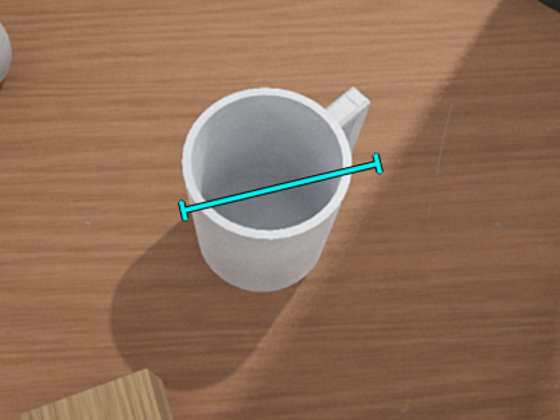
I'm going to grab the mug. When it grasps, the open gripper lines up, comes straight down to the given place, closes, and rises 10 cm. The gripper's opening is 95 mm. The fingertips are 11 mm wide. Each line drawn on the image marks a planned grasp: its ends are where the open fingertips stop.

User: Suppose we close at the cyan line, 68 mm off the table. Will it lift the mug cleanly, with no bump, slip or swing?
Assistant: Yes.
